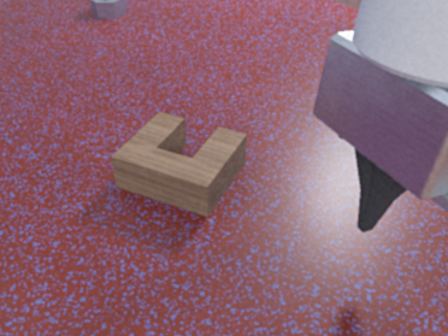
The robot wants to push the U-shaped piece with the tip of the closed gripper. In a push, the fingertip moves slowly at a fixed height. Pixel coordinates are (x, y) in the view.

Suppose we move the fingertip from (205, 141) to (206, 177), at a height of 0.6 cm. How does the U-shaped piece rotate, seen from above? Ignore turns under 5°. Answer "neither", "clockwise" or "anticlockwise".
clockwise
